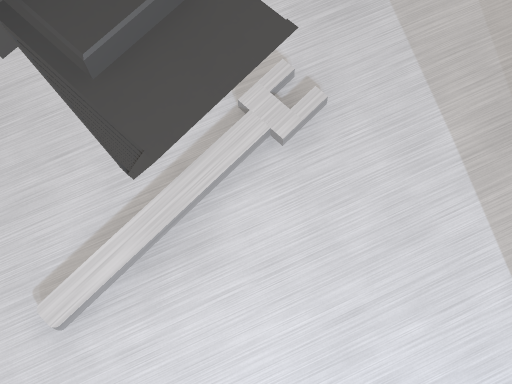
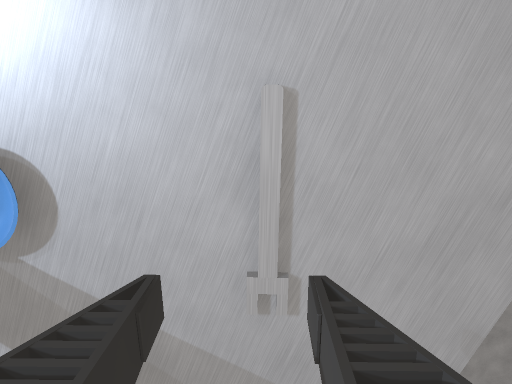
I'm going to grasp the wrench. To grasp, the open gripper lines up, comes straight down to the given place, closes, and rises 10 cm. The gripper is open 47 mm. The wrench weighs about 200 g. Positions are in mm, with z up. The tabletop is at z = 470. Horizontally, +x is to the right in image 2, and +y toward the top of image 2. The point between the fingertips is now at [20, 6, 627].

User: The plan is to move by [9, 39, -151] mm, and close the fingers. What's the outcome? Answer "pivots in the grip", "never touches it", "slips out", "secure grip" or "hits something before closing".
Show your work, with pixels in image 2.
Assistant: Open fingertips: [230, 121] and [299, 120]
Their height above the table: 6 mm
Way in: clear.
The fingers overlap it by 3 mm from their tips.
Width at the pads: 14 mm
Once gripped, the pads press on it head-on.
Weight: about 200 g
Center of mass: [269, 219], 73 mm horizontally from the middle of where it's gripped
The pads can hold that.
Answer: secure grip
